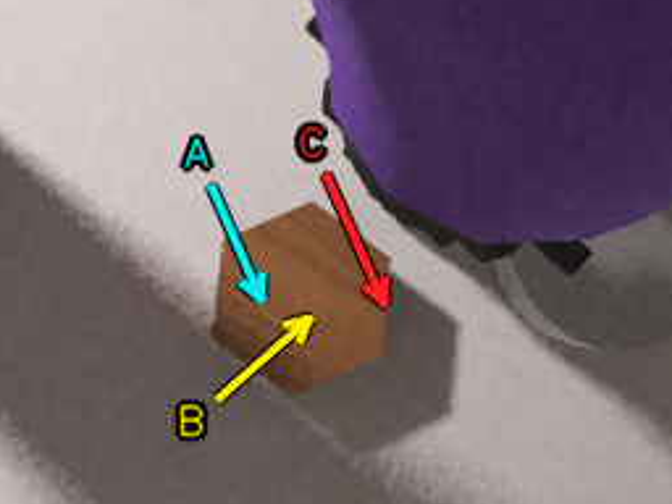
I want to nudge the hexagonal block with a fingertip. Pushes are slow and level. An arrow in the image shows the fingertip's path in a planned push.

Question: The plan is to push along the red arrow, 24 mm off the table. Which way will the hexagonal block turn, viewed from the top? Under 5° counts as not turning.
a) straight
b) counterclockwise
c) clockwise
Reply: c
